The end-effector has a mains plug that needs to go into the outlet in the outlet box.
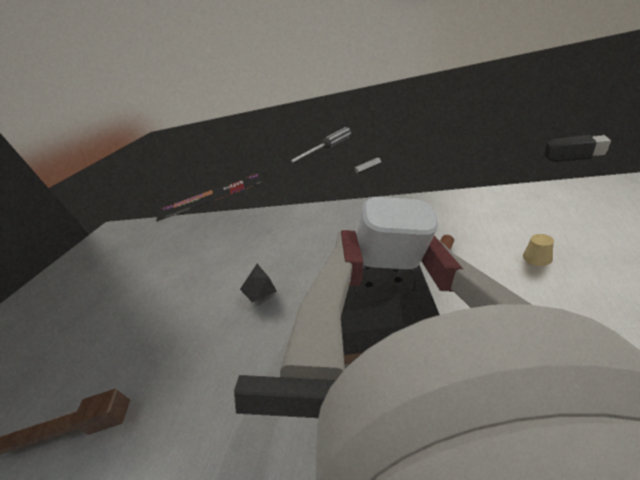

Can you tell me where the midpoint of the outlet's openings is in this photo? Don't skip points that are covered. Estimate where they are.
(383,281)
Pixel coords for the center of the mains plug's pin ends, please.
(380,268)
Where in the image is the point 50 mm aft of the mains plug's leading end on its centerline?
(400,213)
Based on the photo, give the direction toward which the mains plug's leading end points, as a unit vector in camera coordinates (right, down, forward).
[-0.05, 0.65, 0.76]
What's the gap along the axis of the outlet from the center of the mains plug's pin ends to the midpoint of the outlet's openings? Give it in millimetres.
8.3 mm
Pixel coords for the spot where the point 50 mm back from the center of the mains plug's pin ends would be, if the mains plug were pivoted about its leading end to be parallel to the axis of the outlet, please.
(370,203)
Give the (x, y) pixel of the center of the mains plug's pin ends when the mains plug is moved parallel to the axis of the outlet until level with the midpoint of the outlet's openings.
(382,277)
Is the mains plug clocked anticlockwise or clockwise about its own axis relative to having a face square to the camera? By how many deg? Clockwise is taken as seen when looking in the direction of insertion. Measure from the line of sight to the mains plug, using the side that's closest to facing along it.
Anticlockwise, 21°
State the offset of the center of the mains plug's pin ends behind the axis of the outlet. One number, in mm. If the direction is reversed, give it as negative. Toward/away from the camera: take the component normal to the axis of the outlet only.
3.7
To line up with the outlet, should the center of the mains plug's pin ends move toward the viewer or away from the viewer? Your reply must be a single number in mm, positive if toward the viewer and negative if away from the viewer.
3.7
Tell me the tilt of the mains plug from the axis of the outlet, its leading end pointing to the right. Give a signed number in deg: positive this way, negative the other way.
-17
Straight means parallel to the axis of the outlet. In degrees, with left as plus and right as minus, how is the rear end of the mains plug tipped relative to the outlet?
-17°
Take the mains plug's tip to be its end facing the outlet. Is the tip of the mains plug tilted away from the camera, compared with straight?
Yes
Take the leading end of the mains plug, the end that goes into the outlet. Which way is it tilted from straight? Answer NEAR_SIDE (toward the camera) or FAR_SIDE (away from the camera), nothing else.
FAR_SIDE
